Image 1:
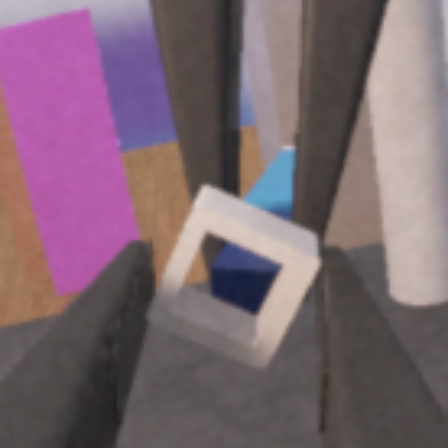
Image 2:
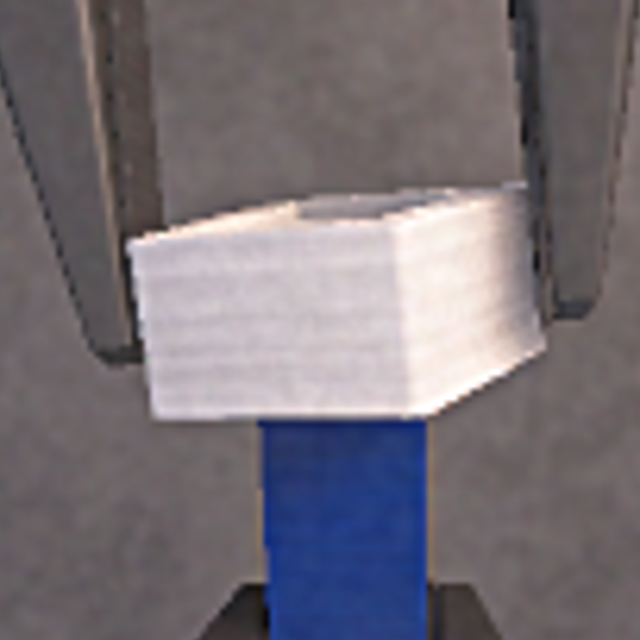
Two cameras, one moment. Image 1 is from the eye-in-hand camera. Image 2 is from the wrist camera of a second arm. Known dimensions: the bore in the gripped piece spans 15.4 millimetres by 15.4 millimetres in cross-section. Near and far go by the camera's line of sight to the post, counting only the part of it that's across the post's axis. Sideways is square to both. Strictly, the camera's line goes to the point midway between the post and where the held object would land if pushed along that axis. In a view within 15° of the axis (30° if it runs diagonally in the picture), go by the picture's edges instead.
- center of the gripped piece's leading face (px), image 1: [236, 263]
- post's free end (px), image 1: [243, 302]
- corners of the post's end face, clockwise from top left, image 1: [210, 267], [278, 271], [277, 336], [210, 332]
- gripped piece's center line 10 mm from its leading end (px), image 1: [232, 284]
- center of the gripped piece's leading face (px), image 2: [354, 382]
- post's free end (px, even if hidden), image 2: [345, 375]
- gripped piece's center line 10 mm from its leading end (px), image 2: [338, 248]
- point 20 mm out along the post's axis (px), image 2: [340, 121]
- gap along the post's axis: 2 mm
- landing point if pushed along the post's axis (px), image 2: [354, 402]
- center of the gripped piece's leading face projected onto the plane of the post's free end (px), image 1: [237, 261]
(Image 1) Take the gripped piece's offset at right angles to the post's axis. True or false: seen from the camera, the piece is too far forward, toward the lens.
True
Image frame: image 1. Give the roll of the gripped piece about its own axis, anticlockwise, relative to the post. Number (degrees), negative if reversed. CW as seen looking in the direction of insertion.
-24
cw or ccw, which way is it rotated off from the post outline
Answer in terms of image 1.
cw
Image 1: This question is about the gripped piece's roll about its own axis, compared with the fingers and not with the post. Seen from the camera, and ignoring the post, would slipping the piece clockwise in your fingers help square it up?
No
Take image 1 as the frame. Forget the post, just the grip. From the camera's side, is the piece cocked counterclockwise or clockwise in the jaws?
clockwise
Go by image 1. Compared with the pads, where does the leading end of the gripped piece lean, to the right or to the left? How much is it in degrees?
0°
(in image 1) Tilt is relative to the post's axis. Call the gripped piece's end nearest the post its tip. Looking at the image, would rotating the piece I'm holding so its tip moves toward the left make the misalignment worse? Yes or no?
Yes
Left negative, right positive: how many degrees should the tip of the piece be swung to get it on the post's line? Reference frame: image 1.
7°
